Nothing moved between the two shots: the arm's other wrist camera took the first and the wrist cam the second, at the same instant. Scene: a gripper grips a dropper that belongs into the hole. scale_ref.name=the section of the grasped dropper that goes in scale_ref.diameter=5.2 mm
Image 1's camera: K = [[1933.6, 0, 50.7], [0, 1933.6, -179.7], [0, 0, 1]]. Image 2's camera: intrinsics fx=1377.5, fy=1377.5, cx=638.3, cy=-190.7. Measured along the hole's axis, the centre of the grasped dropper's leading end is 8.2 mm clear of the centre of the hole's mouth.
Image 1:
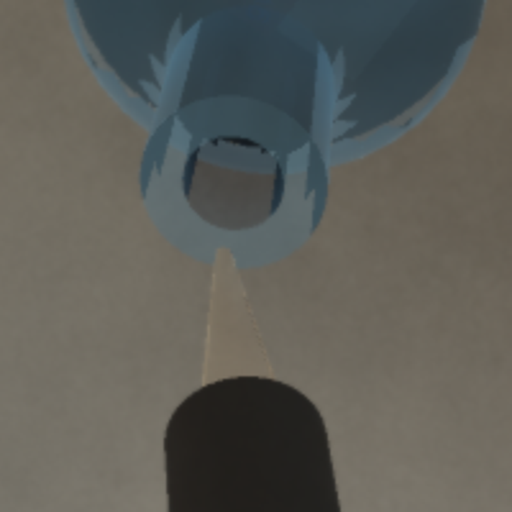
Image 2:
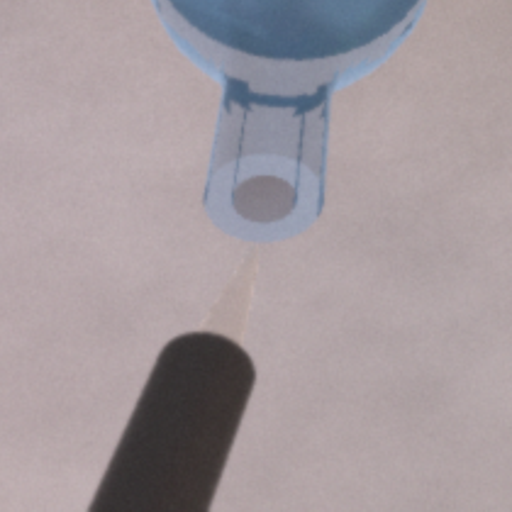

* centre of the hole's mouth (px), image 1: (233, 183)
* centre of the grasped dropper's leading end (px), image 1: (223, 254)
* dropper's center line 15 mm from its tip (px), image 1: (241, 411)
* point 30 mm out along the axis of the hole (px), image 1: (189, 428)
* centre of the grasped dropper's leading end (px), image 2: (256, 248)
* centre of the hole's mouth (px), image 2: (264, 199)
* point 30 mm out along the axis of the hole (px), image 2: (234, 438)
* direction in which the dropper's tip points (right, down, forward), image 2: [0.00, -0.34, 0.94]
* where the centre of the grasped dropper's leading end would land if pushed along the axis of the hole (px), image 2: (263, 192)
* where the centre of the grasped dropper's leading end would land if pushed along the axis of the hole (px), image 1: (233, 197)
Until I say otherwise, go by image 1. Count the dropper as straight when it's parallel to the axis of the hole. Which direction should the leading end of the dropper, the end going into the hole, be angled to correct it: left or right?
right
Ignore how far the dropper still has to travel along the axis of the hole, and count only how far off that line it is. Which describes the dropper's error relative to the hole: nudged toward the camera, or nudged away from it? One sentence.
It's nudged away from the camera.
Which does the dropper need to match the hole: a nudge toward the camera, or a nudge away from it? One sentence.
It needs a nudge toward the camera.
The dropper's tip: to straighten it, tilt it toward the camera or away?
Away, by 7°.
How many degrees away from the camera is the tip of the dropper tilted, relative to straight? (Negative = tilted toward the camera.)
-7°
